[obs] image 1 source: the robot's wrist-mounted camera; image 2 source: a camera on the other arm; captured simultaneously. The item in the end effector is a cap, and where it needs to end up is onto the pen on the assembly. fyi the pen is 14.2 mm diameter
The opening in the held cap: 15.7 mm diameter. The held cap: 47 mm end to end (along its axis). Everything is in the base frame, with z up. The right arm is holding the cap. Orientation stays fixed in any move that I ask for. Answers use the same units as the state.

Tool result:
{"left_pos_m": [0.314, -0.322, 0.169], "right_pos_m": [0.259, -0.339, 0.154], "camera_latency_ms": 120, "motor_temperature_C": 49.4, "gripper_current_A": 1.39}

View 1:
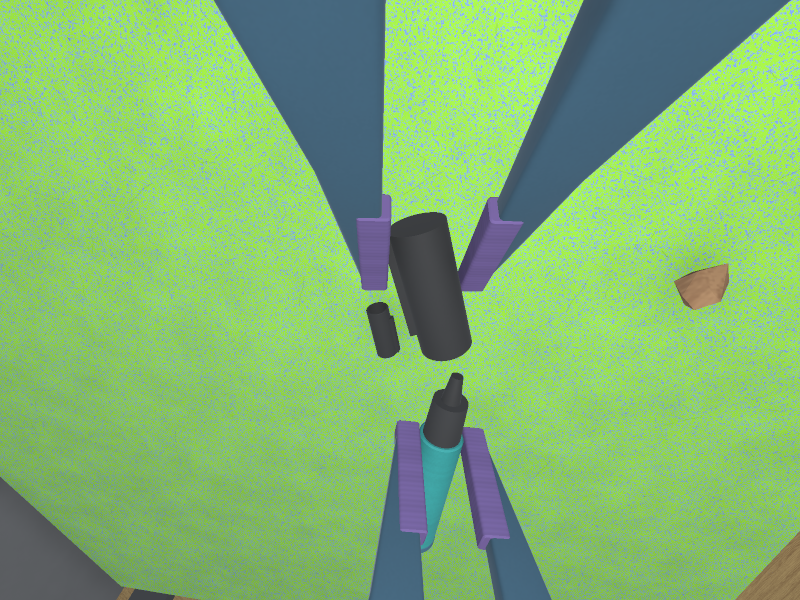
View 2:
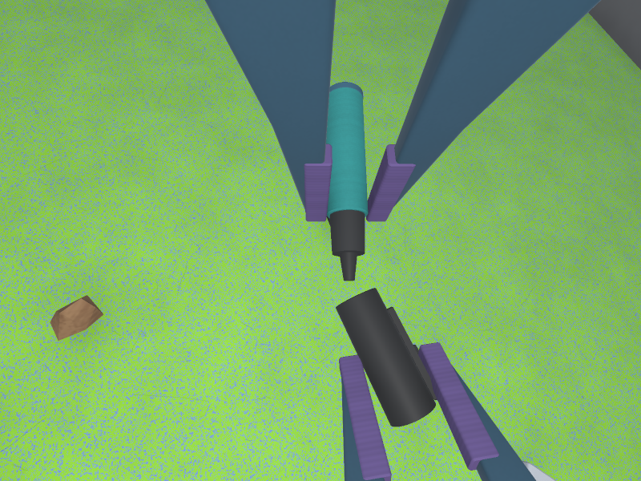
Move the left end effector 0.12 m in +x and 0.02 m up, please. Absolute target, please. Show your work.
Now at [0.314, -0.322, 0.169]
Move by [0.120, 0.000, 0.020]
x: 0.314 + 0.120 = 0.434
y: -0.322 + 0.000 = -0.322
z: 0.169 + 0.020 = 0.189
Answer: [0.434, -0.322, 0.189]
